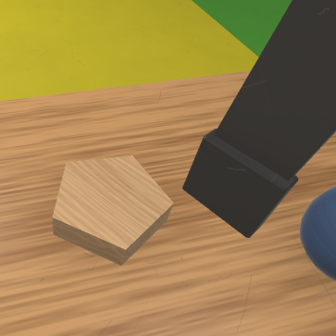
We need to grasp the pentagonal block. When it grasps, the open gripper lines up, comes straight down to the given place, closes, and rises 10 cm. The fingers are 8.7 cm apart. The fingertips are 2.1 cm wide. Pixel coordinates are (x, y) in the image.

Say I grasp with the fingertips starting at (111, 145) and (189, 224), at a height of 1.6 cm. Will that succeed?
Yes
